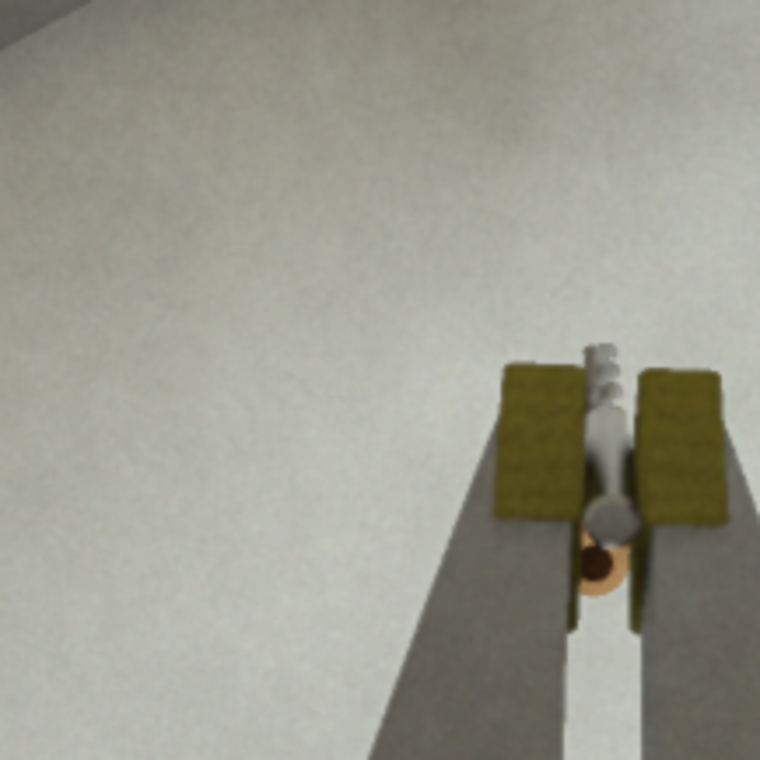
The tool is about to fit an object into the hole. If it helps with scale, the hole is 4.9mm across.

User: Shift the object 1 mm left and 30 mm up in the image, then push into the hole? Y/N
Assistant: No. That move goes the wrong way. Move the object 1 mm left and 30 mm down in the image. Then slide it straight in.

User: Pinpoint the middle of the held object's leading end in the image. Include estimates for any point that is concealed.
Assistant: [600, 352]

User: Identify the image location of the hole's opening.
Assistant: [593, 563]

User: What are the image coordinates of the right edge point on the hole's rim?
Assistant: [612, 563]

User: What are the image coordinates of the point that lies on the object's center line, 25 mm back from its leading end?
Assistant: [603, 402]

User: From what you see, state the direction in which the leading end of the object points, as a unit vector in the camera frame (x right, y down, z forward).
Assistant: [-0.06, -0.28, 0.96]

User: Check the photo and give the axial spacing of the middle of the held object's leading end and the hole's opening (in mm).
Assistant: 14

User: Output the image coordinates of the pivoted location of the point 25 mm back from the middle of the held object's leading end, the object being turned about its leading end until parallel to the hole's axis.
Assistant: [603, 402]

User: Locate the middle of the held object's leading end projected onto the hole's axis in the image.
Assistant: [594, 602]

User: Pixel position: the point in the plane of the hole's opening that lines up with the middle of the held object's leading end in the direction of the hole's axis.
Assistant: [598, 330]

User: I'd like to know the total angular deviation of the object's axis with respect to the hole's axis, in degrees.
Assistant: 0
